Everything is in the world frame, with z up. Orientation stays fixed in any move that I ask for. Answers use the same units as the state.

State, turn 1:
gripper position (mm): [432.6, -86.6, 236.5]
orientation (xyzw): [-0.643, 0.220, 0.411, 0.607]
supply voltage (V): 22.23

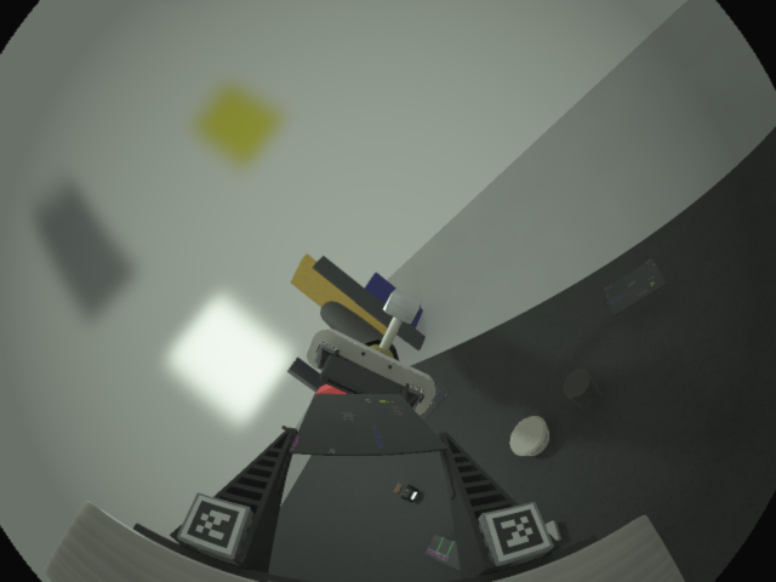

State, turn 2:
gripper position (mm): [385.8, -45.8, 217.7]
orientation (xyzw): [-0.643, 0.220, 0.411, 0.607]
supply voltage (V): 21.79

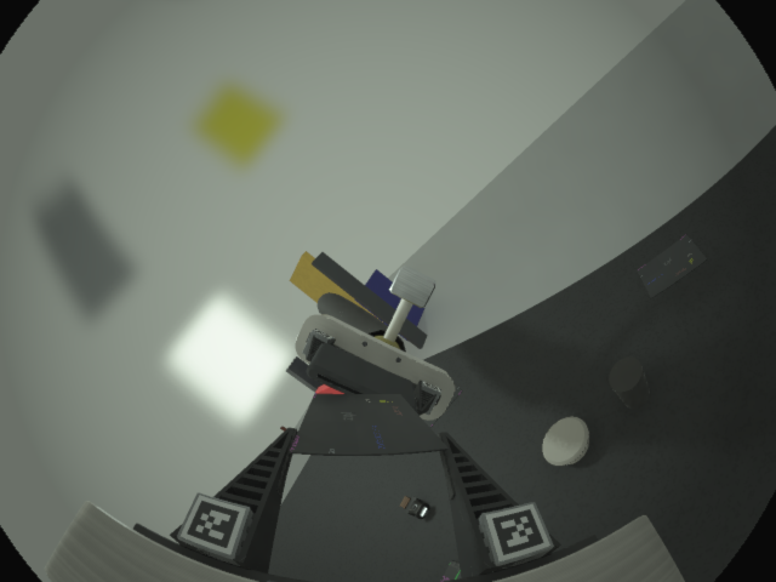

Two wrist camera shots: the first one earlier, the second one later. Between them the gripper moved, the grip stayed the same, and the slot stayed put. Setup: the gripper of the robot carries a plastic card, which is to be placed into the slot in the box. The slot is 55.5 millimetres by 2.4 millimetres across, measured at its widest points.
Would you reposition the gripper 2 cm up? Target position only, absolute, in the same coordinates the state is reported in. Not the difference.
[385.8, -45.8, 237.7]
